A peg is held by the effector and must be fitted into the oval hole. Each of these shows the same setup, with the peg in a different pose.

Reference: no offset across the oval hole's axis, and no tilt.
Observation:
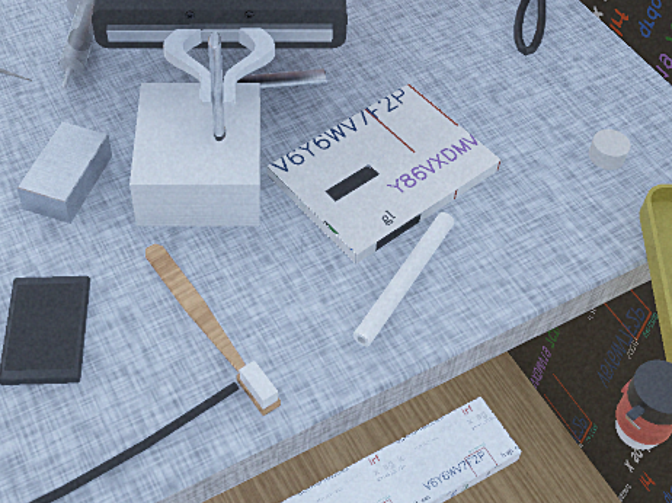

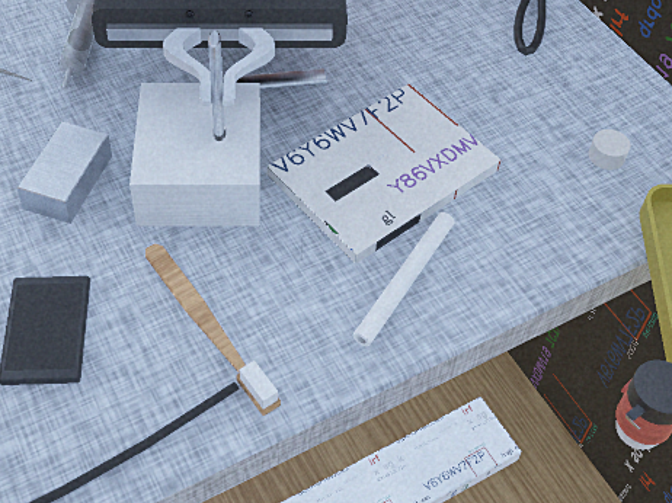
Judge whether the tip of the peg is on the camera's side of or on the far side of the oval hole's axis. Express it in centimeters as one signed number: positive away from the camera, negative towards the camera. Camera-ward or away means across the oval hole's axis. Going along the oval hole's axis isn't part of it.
-0.01
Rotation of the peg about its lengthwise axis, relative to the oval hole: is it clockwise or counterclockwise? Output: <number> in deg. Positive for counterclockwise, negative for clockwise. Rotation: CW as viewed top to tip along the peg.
0
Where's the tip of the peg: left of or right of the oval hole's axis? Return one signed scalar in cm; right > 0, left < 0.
0.00
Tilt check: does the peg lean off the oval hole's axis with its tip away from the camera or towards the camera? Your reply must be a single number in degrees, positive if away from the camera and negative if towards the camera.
0
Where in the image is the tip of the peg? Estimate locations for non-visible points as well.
[219, 128]
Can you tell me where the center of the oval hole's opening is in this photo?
[219, 132]
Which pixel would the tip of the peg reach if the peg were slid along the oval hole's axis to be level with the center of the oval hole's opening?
[219, 132]
